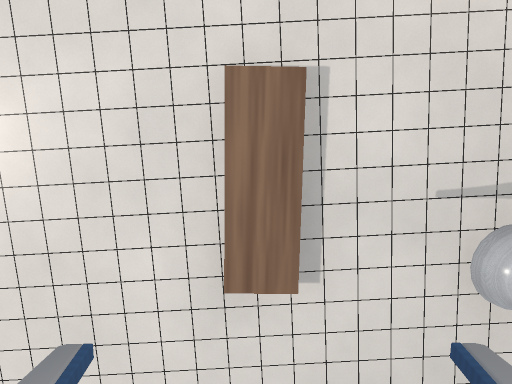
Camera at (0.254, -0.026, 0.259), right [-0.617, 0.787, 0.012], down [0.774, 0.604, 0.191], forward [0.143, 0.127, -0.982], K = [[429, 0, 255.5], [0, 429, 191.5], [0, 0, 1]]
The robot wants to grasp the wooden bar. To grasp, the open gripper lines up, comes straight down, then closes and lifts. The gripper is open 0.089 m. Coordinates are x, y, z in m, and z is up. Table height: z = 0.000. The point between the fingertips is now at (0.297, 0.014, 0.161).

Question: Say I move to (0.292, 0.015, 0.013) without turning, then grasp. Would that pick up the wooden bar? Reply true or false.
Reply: true
